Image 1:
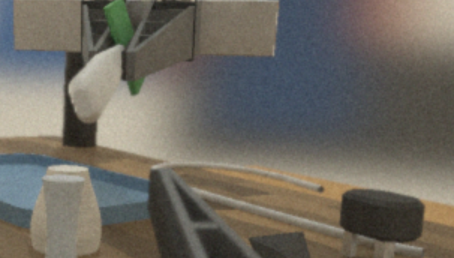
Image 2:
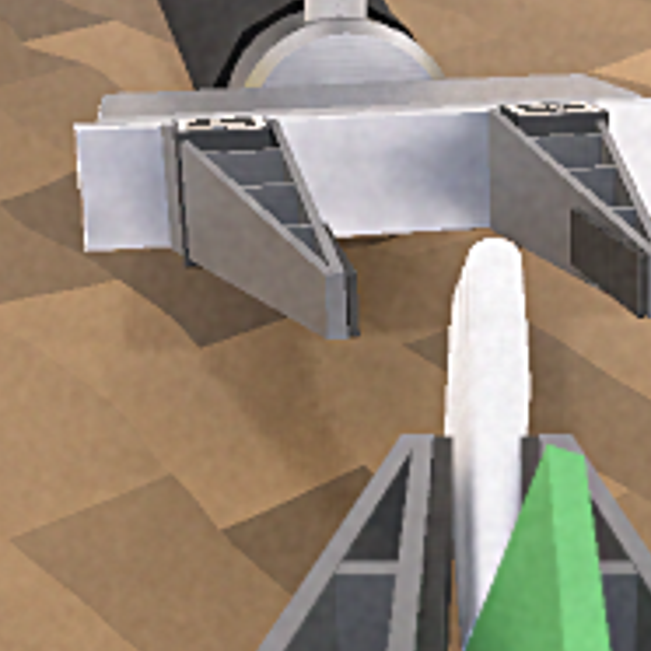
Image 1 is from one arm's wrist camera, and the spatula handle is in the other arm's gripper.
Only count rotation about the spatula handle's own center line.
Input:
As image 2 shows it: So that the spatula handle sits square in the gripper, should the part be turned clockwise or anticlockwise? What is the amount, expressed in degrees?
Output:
Anticlockwise, 19 degrees

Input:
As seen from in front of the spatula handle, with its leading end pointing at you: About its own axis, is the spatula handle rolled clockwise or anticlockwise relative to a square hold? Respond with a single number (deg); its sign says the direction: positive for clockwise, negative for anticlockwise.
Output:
-19

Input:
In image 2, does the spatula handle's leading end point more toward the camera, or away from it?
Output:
Away

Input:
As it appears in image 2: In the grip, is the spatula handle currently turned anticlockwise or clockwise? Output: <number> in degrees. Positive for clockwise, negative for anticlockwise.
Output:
19

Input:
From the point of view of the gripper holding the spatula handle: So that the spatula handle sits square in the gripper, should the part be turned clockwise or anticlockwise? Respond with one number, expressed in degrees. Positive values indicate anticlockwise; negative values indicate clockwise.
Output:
19
